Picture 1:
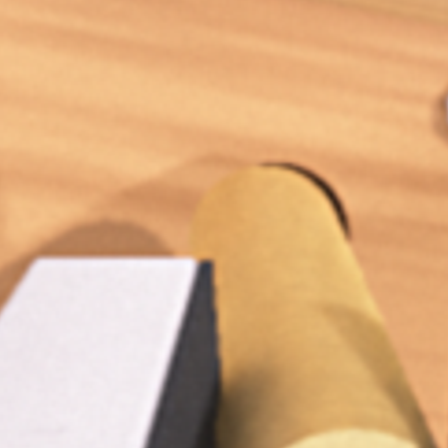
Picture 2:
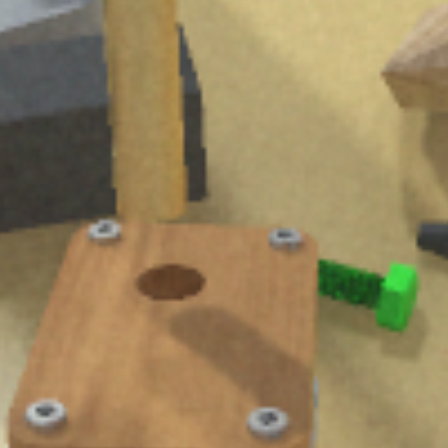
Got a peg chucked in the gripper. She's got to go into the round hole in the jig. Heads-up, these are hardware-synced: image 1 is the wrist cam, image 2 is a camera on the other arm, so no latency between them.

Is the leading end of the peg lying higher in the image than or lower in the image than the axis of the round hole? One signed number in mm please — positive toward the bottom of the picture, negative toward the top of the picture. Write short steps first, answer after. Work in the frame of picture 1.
Tip at (264, 239), round hole at (277, 232)
Gap along the axis ≈ 13.6 mm
Pushed straight in, it lands at (269, 200)
Its miss has a component of 32.8 px toward the top of the picture
Scale that way ≈ 12.74 px/mm
Offset = 32.8 / 12.74 = 2.6 mm
So: -2.6
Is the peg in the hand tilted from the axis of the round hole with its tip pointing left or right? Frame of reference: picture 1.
Left
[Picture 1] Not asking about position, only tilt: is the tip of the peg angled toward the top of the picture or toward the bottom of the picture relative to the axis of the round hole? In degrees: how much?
1° down
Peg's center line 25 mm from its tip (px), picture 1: (287, 321)
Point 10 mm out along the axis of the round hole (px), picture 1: (274, 263)
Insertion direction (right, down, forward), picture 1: [-0.08, -0.28, 0.96]
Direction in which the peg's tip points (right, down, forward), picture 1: [-0.17, -0.26, 0.95]
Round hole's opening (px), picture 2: (170, 282)
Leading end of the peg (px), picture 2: (152, 209)
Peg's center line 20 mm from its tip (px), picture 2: (144, 84)
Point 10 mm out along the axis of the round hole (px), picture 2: (169, 226)
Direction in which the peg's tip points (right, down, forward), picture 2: [0.01, 0.93, 0.38]
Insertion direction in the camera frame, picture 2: [-0.02, 0.89, 0.45]
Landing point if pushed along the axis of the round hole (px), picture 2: (154, 285)
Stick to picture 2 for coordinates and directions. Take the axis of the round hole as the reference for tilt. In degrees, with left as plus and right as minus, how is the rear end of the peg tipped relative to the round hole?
+2°
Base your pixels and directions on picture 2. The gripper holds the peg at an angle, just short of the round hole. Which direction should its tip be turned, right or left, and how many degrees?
Left, 2 degrees
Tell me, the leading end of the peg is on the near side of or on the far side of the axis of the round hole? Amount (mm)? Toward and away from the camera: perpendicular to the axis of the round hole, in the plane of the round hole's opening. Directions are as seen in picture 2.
0.7 mm to the near side
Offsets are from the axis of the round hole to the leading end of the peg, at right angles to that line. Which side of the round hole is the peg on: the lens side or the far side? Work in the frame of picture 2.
the lens side
